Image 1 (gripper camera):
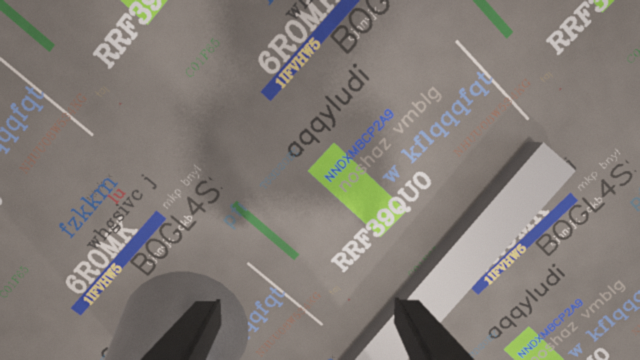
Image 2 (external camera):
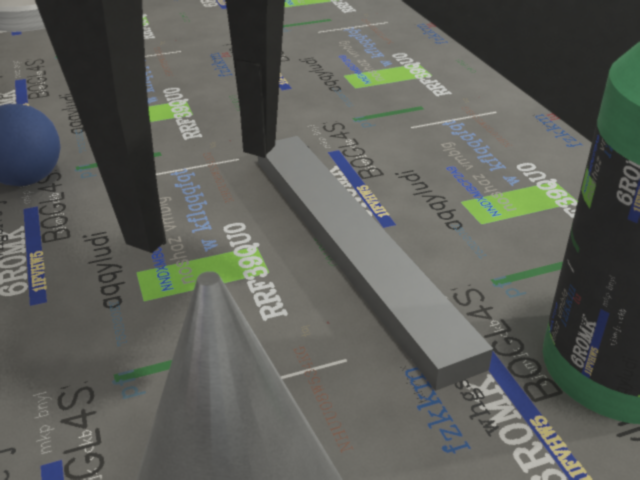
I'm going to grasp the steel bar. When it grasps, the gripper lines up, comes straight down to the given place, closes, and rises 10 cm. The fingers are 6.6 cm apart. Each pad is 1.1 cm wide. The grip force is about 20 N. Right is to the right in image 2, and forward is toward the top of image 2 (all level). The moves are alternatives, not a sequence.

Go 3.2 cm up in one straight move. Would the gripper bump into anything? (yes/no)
no

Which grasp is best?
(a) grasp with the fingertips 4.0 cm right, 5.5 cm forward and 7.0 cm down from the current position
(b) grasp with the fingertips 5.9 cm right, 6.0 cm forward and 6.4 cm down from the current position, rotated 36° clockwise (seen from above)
(b)

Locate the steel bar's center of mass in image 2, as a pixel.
(352, 238)

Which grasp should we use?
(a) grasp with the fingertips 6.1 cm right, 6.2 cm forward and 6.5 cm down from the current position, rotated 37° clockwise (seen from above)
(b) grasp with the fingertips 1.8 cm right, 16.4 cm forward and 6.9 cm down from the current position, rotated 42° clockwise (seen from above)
(a)

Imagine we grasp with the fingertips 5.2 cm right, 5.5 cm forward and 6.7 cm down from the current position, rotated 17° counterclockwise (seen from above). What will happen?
A finger hits the steel bar on the way in.

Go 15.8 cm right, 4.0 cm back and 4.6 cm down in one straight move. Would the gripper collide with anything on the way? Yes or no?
Yes

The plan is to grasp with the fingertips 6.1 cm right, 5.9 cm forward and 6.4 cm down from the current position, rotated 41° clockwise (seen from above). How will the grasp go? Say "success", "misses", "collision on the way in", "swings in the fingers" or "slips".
success

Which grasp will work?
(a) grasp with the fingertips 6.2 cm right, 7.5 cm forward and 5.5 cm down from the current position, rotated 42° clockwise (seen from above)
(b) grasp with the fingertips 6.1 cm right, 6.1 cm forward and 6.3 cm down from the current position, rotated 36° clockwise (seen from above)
(b)

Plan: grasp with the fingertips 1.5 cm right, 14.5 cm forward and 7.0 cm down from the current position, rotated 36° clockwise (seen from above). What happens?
It swings in the fingers, since they grip too far from its center of mass.

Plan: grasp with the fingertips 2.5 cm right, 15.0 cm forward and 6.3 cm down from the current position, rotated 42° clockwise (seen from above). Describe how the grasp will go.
It swings in the fingers, since they grip too far from its center of mass.

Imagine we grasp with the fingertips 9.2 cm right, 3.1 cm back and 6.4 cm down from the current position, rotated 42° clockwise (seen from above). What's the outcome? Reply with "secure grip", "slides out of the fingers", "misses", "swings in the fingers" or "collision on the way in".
collision on the way in
